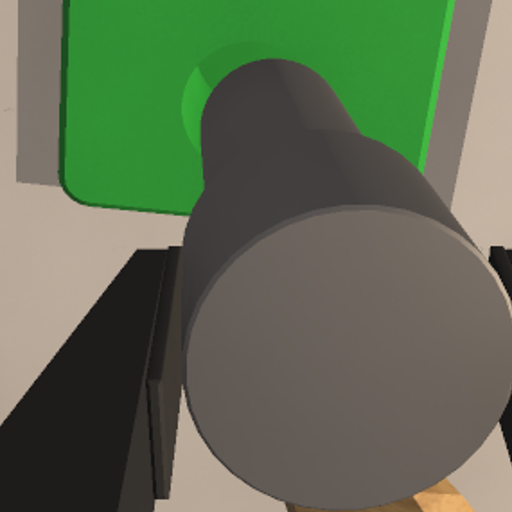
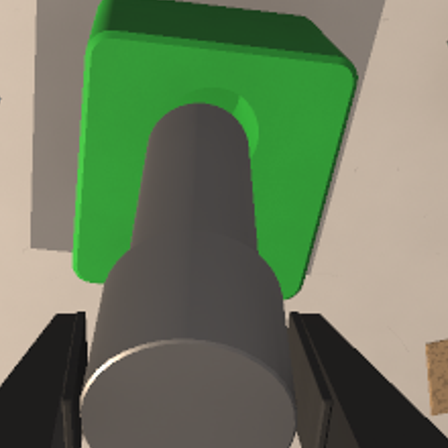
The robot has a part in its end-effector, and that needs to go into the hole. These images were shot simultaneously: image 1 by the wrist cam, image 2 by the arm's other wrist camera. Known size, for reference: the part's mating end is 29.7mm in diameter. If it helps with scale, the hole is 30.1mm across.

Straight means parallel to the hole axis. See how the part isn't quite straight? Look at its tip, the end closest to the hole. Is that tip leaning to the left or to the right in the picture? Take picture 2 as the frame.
Right

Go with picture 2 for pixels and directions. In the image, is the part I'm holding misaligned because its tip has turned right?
Yes

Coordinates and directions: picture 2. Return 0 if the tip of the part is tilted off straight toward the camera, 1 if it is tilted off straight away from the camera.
0

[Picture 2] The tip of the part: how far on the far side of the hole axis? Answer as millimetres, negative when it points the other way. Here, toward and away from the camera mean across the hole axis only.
-1.2
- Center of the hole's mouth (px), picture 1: (251, 110)
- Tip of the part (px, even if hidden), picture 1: (271, 128)
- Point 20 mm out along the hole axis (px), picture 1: (249, 141)
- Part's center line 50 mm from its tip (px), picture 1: (296, 202)
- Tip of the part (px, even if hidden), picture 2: (197, 149)
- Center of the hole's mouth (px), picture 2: (209, 136)
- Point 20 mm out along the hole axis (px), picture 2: (215, 160)
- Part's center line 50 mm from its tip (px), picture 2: (194, 239)
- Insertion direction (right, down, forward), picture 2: [0.00, -0.55, 0.83]
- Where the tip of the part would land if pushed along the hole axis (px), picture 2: (195, 136)
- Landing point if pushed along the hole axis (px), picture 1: (271, 111)

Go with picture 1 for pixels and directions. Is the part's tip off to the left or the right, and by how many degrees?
The left, 4°
